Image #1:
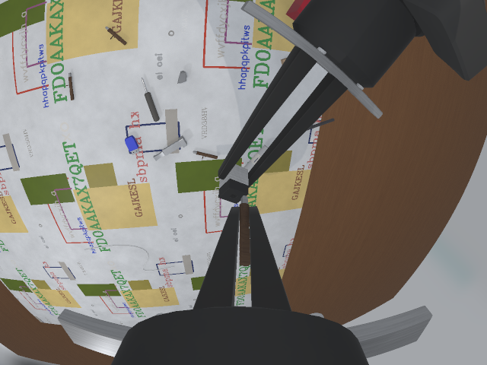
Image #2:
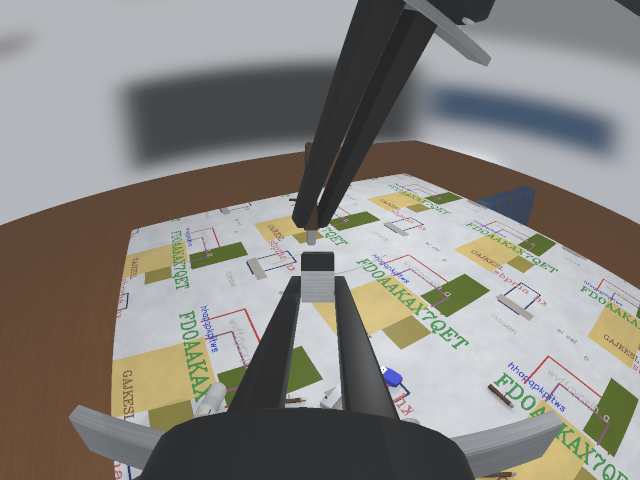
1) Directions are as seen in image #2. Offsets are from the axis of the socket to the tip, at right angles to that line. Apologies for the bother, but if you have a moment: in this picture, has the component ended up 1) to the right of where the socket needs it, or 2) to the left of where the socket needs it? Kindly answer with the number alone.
2
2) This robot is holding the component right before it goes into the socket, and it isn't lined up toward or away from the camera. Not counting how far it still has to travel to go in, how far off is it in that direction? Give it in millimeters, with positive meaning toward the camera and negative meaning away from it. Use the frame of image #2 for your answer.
+10 mm
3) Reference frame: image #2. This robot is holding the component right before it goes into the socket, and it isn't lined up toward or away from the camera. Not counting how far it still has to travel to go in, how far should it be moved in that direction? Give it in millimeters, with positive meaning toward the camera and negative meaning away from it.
-10 mm
